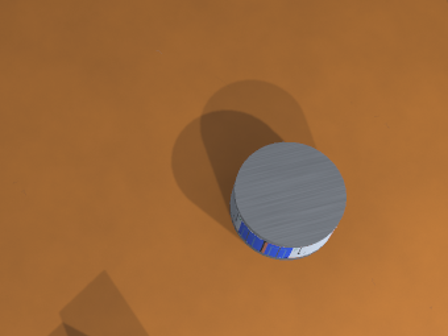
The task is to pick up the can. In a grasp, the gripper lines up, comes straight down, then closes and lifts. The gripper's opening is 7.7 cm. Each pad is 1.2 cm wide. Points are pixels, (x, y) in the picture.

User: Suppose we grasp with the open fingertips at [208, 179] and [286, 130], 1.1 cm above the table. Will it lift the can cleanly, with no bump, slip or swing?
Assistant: No.
